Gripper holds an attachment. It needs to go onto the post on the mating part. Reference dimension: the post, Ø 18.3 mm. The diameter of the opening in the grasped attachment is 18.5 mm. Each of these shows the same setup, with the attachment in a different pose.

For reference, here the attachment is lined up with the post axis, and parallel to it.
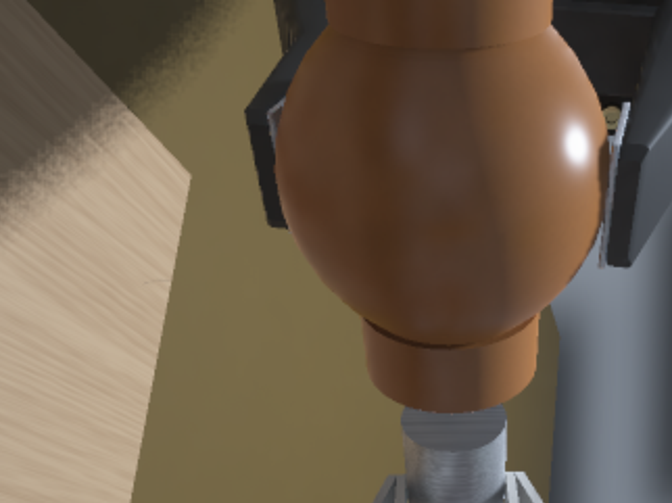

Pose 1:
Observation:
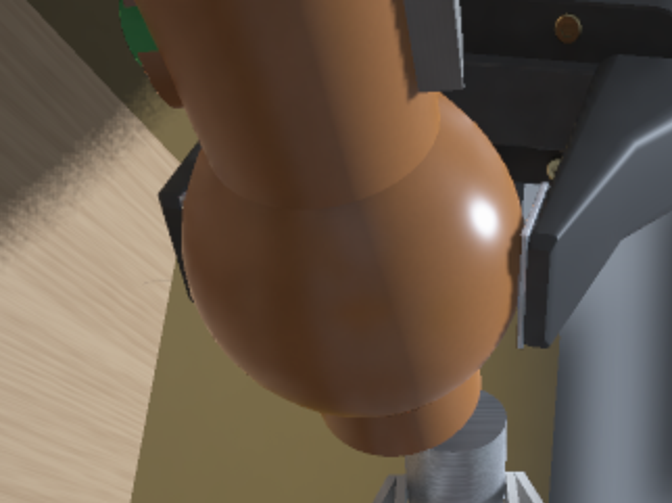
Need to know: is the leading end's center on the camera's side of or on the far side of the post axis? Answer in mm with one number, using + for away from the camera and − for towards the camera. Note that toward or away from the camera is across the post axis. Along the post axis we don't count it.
1.1
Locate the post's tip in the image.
(453, 417)
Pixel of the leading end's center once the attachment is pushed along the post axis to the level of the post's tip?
(402, 416)

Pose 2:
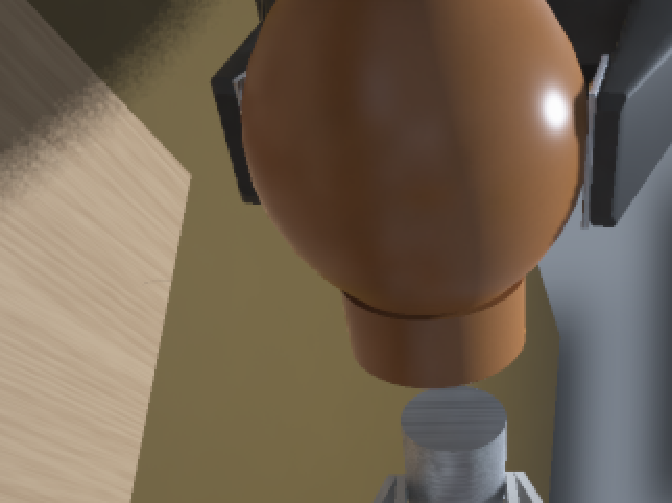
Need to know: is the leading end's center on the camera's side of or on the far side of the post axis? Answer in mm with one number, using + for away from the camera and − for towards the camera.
-0.2
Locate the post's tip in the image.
(453, 417)
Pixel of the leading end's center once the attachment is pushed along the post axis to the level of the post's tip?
(442, 418)

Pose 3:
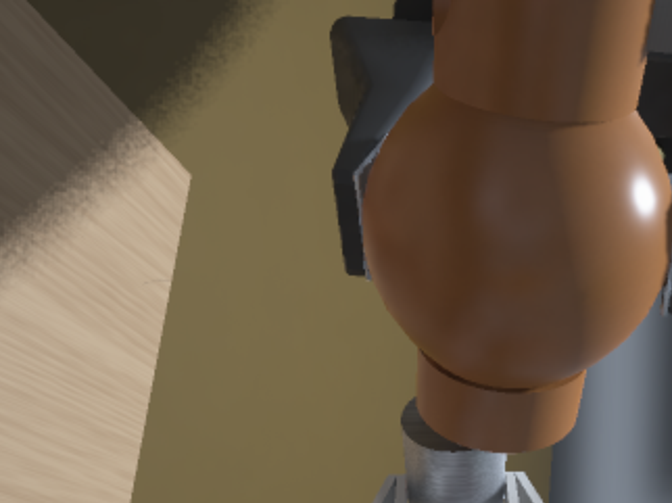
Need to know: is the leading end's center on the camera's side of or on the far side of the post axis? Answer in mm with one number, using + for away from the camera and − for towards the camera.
-0.6
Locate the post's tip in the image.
(453, 417)
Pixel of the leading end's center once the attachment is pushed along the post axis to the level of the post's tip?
(496, 419)

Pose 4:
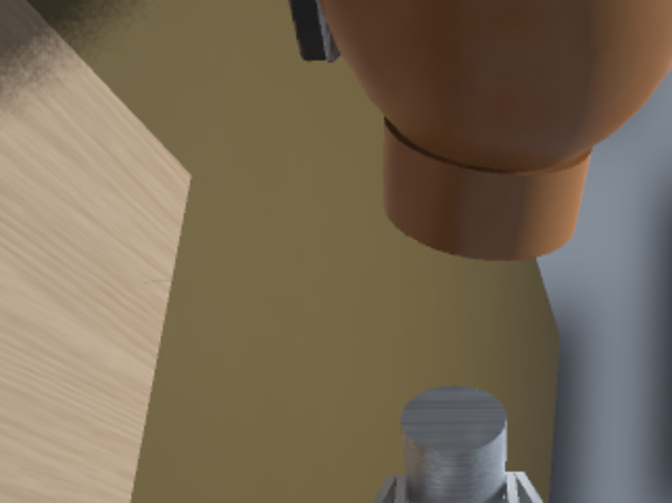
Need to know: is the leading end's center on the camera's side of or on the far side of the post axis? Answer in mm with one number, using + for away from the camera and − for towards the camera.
1.5
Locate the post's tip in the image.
(453, 417)
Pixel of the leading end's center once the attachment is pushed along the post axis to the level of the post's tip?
(480, 411)

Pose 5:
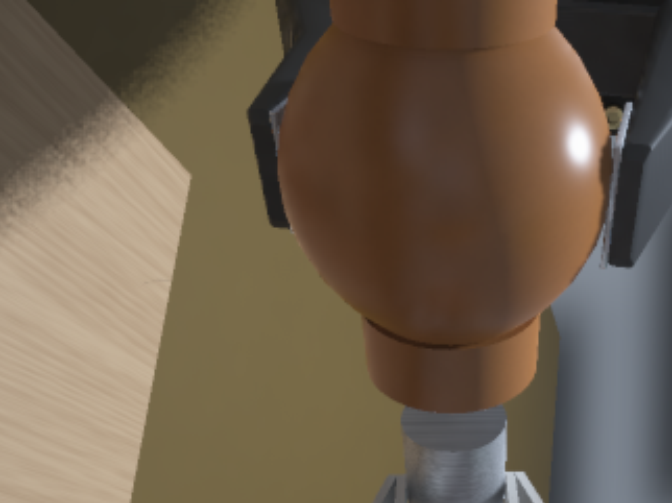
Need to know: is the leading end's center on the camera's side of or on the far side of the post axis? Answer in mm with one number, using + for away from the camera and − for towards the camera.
0.0
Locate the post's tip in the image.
(453, 417)
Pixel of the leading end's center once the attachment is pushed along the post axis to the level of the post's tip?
(454, 417)

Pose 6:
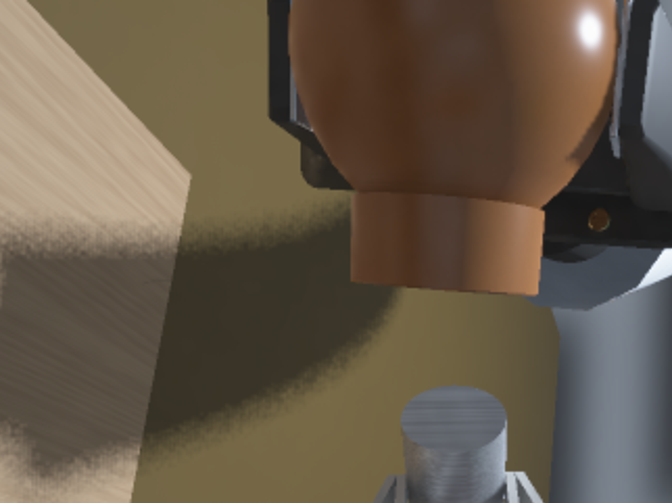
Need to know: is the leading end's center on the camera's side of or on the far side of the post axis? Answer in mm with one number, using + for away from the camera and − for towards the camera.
-2.1
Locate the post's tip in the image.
(453, 417)
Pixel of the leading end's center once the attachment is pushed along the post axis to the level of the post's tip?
(450, 425)

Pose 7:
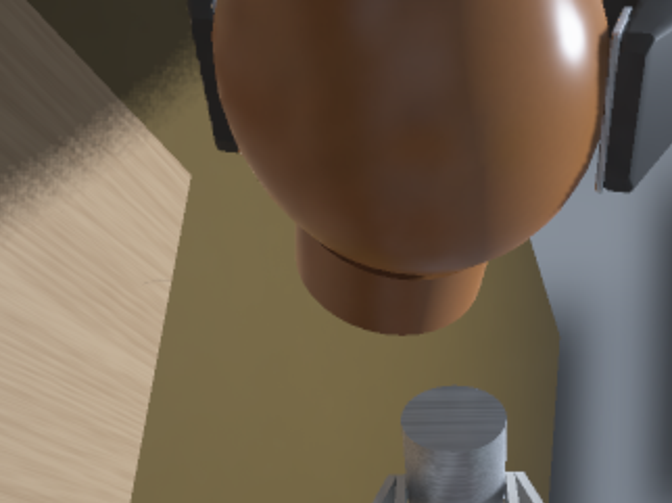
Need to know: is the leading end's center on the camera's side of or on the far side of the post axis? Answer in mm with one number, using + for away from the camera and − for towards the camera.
2.7
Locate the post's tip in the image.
(453, 417)
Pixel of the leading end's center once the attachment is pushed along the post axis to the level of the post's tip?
(404, 410)
